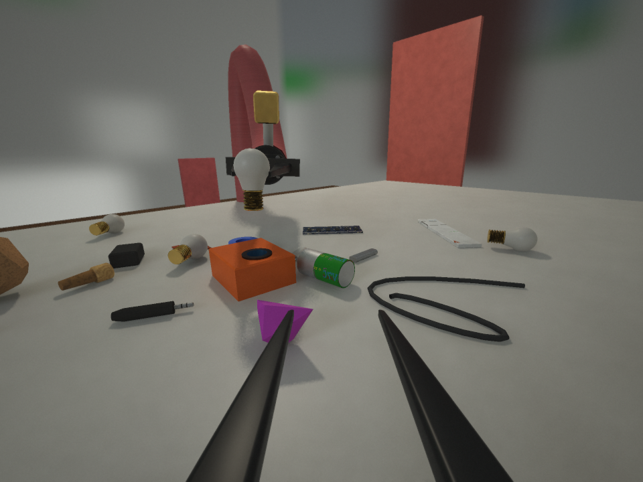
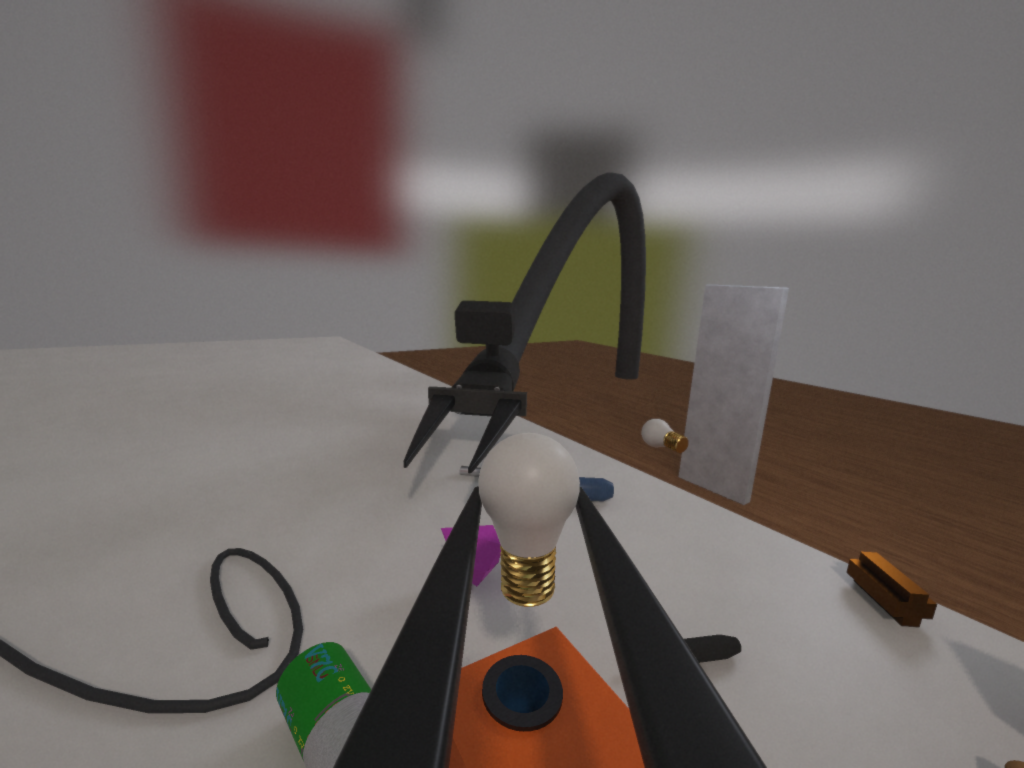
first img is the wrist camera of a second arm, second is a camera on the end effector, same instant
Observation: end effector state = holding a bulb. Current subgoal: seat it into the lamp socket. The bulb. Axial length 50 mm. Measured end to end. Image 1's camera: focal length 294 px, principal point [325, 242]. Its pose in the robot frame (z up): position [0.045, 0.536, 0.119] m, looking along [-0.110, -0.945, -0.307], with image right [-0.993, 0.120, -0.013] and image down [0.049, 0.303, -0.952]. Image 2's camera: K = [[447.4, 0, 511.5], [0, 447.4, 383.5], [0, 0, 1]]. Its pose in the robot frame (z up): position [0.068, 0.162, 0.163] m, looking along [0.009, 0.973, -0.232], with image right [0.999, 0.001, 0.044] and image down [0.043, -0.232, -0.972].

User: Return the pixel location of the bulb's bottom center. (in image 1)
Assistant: [253, 209]
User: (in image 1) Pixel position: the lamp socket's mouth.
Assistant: [256, 252]
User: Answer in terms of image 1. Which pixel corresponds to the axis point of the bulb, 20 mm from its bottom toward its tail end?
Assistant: [252, 185]
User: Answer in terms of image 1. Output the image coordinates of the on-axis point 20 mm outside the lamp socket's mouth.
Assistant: [255, 231]
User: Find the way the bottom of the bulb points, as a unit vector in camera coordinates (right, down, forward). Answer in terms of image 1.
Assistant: [-0.03, 0.96, 0.29]
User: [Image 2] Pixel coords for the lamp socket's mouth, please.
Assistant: [522, 687]
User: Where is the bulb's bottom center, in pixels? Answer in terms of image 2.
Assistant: [527, 588]
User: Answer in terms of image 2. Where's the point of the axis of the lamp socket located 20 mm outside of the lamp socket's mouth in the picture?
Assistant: [525, 637]
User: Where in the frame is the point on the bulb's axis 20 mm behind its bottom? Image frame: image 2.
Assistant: [528, 531]
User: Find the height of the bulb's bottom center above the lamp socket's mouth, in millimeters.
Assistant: 39.2 mm
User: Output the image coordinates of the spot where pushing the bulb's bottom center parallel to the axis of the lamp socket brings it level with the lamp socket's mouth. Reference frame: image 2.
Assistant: [521, 692]
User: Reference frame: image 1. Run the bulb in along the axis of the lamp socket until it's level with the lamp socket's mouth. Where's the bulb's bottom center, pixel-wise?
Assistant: [257, 252]
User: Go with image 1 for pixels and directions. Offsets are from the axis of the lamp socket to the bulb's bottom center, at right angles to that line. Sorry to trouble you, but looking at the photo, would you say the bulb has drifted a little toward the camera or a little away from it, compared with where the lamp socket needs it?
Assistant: away
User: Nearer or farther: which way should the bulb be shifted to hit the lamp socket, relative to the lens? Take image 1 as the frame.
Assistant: Nearer
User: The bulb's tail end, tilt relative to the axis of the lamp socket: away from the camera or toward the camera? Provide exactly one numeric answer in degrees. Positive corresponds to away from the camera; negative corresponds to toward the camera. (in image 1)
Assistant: 0
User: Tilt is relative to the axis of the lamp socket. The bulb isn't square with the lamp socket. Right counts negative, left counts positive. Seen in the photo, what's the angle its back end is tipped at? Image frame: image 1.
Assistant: -3°
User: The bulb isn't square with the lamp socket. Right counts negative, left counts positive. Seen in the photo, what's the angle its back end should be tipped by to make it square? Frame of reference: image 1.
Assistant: 3°
